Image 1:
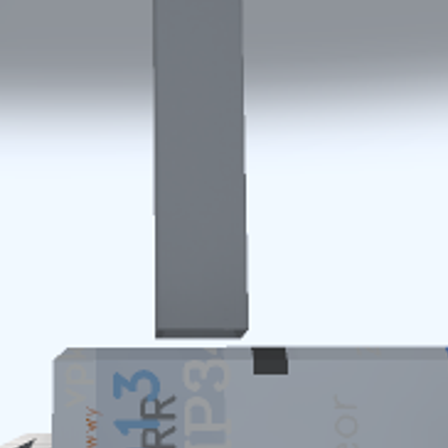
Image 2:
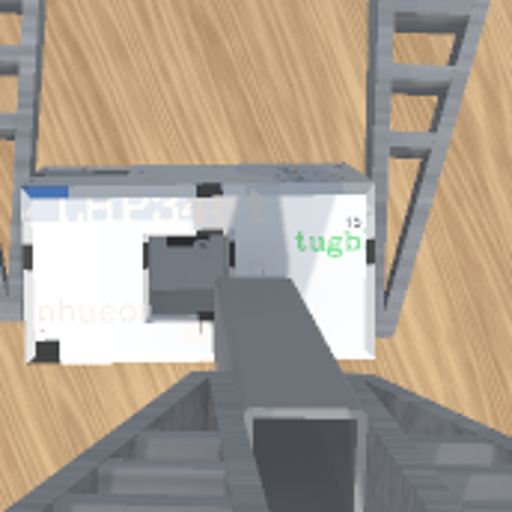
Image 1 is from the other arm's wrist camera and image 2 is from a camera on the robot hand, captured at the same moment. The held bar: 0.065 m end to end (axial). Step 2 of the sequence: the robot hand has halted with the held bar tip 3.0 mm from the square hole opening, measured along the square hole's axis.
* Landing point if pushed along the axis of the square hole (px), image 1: [201, 360]

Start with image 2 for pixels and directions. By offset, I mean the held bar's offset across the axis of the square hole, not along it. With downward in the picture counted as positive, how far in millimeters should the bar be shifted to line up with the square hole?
-4.6 mm

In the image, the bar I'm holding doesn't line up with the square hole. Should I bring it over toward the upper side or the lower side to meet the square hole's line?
upper
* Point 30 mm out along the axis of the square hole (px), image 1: [271, 92]
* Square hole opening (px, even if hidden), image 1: [278, 356]
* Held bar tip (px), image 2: [253, 316]
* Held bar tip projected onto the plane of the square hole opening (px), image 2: [251, 311]
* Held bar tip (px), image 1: [200, 334]
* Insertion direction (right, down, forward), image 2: [-0.02, -0.14, 0.99]
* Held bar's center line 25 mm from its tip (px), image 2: [267, 360]
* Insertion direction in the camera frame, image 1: [0.01, 0.99, -0.15]
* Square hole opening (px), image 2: [189, 276]
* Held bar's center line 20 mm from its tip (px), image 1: [198, 162]

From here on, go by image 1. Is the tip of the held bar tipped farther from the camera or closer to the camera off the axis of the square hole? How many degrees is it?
0.0°

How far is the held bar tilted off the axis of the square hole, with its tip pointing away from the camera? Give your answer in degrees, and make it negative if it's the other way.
0.0

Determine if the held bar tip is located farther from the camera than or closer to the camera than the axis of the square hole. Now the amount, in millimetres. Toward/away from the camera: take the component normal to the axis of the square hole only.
3.7 mm farther

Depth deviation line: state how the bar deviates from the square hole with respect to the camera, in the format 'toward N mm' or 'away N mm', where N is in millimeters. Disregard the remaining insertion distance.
away 3.7 mm
